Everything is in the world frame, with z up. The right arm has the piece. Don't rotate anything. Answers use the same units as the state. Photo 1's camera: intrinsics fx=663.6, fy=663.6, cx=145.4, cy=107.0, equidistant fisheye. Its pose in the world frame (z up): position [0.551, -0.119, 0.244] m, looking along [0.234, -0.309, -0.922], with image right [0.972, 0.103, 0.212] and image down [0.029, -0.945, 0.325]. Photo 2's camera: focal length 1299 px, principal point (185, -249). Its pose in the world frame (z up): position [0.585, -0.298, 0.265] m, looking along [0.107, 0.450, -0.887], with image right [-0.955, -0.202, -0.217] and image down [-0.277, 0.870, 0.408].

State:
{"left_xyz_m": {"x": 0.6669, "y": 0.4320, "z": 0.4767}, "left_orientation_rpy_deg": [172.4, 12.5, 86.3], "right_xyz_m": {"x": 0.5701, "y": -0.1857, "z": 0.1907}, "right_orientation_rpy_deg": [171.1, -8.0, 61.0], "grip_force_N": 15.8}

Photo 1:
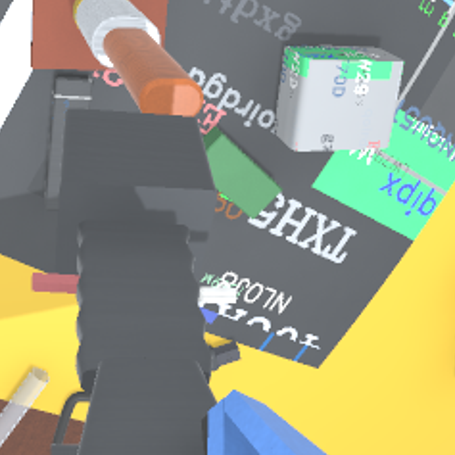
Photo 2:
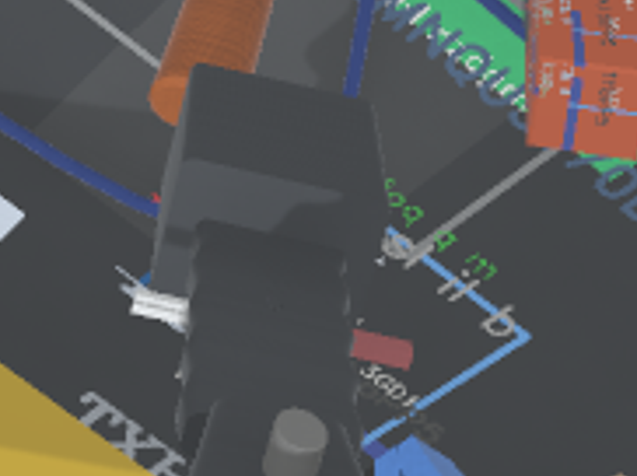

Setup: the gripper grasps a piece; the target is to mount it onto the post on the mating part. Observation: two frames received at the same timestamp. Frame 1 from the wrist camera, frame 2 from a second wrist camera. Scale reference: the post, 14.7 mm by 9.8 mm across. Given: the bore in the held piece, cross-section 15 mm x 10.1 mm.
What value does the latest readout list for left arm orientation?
[172.4, 12.5, 86.3]
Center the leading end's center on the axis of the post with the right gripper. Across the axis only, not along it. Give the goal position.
{"x": 0.5817, "y": -0.1775, "z": 0.1907}
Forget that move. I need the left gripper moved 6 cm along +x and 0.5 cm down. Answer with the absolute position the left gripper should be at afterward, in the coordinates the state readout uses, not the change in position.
{"x": 0.7269, "y": 0.4320, "z": 0.4717}
